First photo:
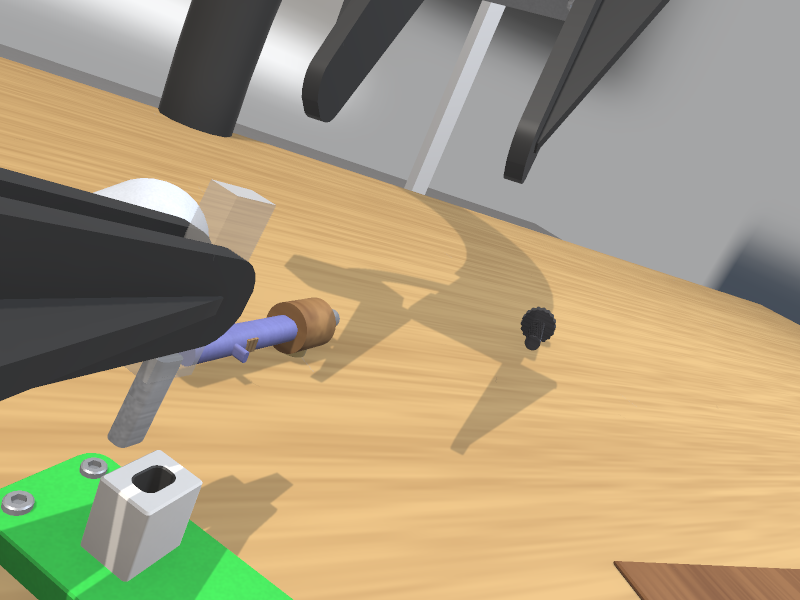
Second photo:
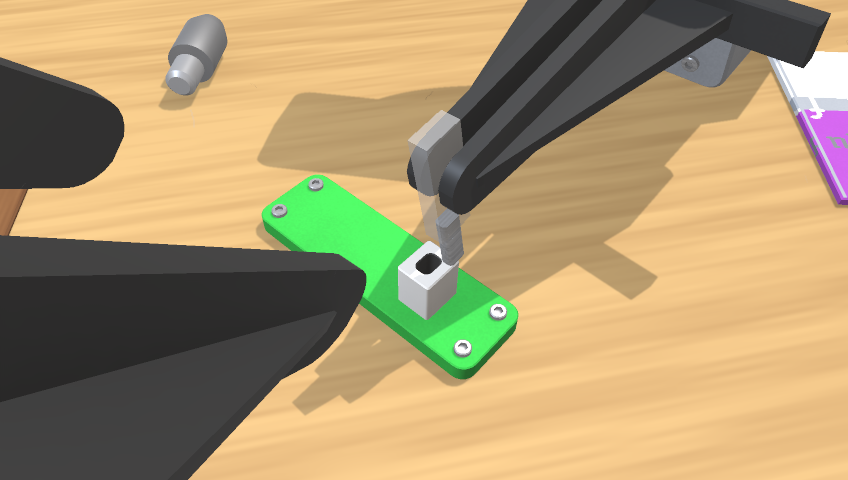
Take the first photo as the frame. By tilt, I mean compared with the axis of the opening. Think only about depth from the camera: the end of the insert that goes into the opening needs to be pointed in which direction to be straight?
Away from the camera
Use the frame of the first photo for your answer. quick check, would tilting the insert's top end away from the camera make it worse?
yes
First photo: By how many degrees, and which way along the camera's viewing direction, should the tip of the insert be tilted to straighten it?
4.8° away from the camera
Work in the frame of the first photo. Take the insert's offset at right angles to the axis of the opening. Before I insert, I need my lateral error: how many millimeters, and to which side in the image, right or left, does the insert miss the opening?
6.5 mm, left
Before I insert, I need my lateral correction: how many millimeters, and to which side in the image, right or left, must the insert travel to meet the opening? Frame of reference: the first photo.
6.5 mm, right
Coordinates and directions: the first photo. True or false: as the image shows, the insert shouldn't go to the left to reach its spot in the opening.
True
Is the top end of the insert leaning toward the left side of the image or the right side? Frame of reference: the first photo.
Right side
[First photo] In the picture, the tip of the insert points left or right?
left
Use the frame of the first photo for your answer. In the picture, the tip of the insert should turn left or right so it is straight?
right
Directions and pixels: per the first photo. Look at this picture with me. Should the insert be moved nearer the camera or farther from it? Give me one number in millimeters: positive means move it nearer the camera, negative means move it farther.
+1.4 mm
